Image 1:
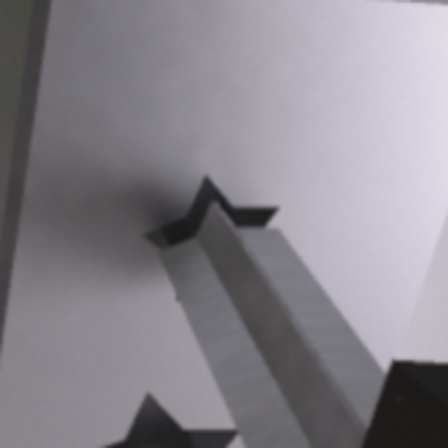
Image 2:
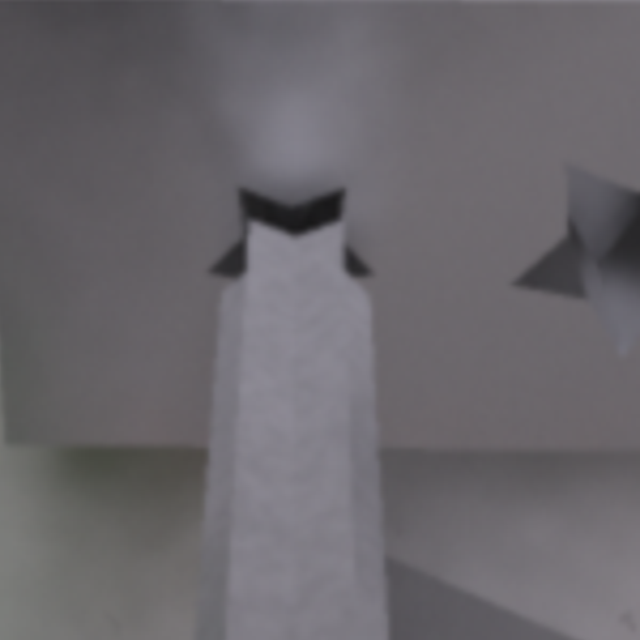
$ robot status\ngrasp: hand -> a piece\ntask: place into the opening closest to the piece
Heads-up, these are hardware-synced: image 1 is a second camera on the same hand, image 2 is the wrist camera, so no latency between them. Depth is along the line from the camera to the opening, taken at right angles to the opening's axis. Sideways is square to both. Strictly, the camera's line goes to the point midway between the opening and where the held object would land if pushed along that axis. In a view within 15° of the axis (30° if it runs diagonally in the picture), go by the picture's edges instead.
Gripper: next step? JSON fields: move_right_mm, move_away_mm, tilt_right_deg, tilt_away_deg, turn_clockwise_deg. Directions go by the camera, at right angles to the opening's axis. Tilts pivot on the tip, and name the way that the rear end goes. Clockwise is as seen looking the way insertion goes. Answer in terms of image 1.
{"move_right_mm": 0.2, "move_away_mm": -0.3, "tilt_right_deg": 0, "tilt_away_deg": 0, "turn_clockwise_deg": 0}
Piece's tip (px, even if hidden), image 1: [217, 255]
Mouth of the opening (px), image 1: [212, 241]
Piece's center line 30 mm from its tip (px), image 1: [308, 414]
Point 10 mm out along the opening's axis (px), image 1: [236, 283]
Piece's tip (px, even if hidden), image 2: [295, 269]
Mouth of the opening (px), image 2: [291, 250]
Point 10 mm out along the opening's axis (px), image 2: [290, 326]
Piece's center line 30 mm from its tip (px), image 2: [292, 546]
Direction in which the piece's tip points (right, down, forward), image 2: [0.01, -0.43, 0.90]
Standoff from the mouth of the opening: 2.6 mm
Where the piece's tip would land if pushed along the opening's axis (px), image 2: [295, 250]
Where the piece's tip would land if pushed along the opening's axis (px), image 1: [211, 245]
